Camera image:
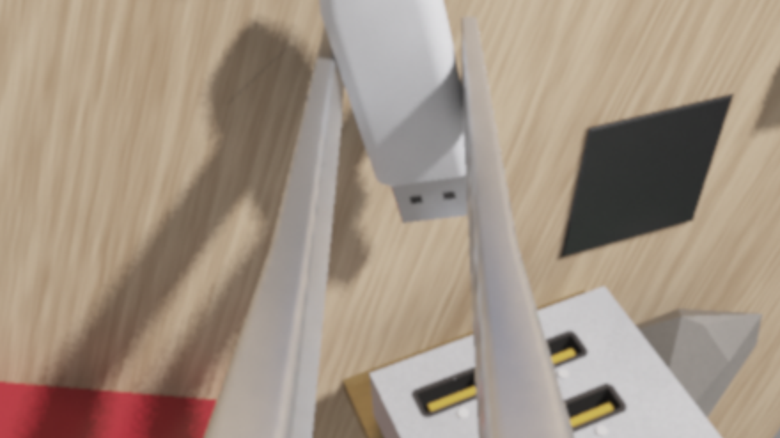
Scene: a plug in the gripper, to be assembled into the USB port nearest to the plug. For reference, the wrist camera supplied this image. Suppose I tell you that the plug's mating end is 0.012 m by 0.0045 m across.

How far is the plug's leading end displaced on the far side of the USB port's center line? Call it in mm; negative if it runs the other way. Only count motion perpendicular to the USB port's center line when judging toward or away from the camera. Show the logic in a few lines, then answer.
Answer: Tip at [438, 209], USB port at [451, 392]
Gap along the axis ≈ 43.3 mm
Pushed straight in, it lands at [441, 370]
Its miss has a component of 21.3 px further from the camera
Scale that way ≈ 4.48 px/mm
Offset = 21.3 / 4.48 = 4.8 mm
So: 4.8
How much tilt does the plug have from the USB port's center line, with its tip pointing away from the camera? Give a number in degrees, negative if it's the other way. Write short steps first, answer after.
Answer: Tip at [438, 209]
30 mm back along its center line: [402, 76]
If it were straight, that would be at [436, 60]
The difference has a component of 12.9 px nearer to the camera
At about 4.23 px/mm, that's 12.9 / 4.23 = 3.0 mm
Its back end leans asin(3.0 / 30) = 6° that way, so its tip points further from the camera
So: 6
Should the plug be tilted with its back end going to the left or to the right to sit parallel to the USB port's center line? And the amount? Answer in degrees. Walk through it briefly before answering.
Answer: Tip at [438, 209]
30 mm back along its center line: [402, 76]
If it were straight, that would be at [436, 60]
The difference has a component of 34.1 px to the left
At about 7.02 px/mm, that's 34.1 / 7.02 = 4.9 mm
Its back end leans asin(4.9 / 30) = 9° that way, so its tip points to the right
So: 9° right
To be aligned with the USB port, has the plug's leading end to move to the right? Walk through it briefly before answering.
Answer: Tip at [438, 209], USB port at [451, 392]
Gap along the axis ≈ 43.3 mm
Pushed straight in, it lands at [441, 370]
Its miss has a component of 9.9 px to the left
Scale that way ≈ 5.32 px/mm
Offset = 9.9 / 5.32 = 1.9 mm
So: Yes
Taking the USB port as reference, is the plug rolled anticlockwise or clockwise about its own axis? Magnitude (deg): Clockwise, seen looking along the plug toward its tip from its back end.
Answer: 24° clockwise
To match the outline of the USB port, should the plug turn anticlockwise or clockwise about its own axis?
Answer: Anticlockwise
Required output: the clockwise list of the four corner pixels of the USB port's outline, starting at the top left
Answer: [415, 393], [474, 371], [486, 390], [426, 413]
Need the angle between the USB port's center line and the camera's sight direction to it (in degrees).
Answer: 35
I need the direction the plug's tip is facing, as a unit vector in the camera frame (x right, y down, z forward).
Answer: [0.21, 0.69, 0.69]
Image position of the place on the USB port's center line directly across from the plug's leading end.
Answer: [450, 230]
